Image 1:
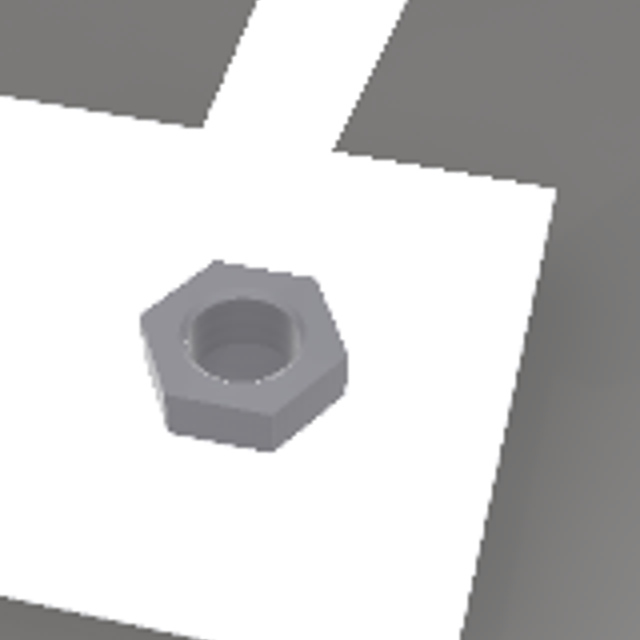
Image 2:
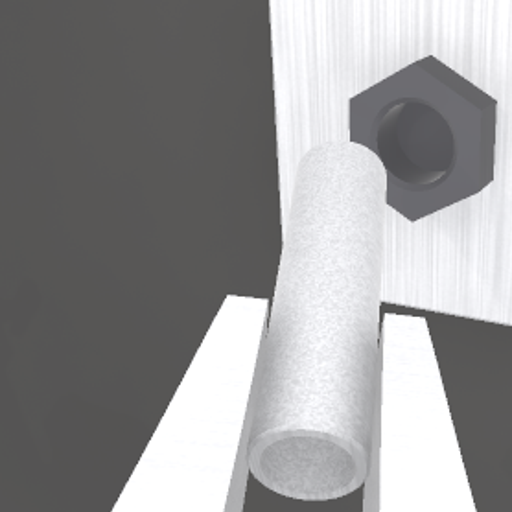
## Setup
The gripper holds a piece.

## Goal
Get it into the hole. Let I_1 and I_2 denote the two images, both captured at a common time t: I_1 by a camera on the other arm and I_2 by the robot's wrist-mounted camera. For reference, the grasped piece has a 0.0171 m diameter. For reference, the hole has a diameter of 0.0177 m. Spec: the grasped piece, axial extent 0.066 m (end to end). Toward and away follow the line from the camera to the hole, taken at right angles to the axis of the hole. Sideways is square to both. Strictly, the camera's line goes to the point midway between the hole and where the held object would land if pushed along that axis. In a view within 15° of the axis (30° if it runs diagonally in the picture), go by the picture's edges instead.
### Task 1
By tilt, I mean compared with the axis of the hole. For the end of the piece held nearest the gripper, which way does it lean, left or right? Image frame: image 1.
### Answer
right
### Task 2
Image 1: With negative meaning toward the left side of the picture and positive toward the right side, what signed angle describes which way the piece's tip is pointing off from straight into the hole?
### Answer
-25°
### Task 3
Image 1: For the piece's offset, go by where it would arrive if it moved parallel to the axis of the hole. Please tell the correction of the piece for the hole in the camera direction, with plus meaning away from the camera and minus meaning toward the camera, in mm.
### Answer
+2 mm
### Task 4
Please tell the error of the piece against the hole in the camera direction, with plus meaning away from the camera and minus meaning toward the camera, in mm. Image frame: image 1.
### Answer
-2 mm
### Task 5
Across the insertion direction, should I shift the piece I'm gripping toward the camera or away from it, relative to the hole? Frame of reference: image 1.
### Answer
I should shift it away from the camera.
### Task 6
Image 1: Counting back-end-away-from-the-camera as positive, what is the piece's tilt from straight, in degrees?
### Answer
16 degrees
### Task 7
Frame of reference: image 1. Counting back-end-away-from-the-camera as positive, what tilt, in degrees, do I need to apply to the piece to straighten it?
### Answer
-16 degrees
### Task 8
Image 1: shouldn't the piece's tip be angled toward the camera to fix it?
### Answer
no
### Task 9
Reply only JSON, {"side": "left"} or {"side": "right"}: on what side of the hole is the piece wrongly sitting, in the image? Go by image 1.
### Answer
{"side": "left"}
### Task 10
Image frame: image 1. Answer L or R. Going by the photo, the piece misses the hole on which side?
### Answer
L
